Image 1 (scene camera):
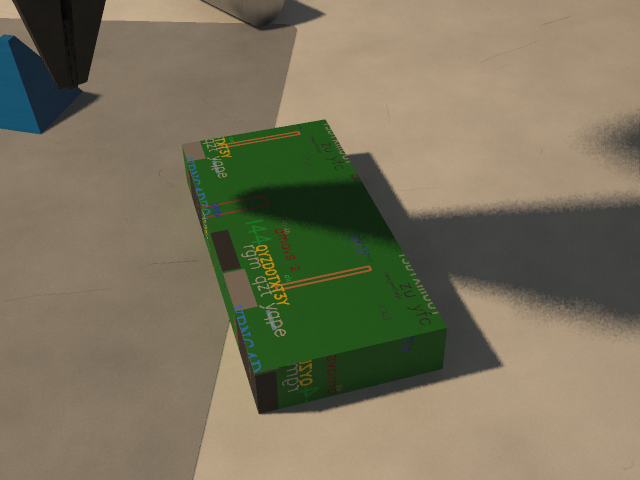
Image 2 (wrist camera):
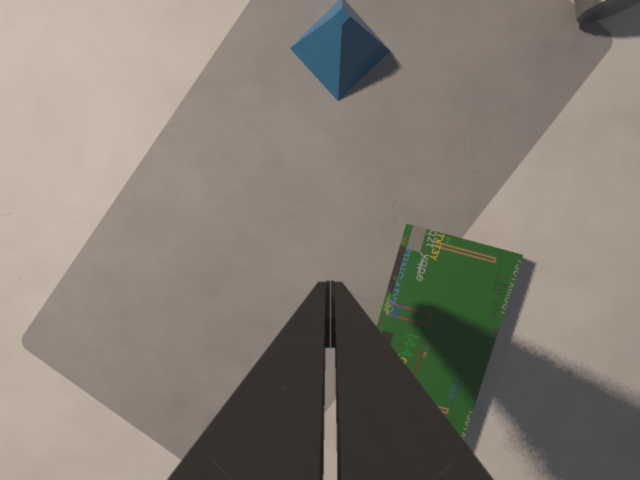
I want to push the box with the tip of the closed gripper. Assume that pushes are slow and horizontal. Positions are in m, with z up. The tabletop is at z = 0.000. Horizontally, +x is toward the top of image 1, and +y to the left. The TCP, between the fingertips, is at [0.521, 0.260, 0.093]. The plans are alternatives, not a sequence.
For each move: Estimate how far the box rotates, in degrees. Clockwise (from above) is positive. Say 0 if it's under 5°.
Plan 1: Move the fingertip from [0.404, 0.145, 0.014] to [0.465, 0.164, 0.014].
0
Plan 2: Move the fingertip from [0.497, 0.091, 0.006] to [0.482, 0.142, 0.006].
16
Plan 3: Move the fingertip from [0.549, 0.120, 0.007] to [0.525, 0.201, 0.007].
-37
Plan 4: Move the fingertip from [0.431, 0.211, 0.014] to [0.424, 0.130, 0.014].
-27
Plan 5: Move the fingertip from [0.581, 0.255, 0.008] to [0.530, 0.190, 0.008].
18
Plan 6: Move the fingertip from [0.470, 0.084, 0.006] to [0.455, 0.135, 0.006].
15
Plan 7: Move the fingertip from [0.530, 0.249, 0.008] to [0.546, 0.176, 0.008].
28
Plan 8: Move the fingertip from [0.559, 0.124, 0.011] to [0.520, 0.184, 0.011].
-23
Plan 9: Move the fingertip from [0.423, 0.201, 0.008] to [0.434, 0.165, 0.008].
-14
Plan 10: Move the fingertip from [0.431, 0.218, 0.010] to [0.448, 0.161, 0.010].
-19
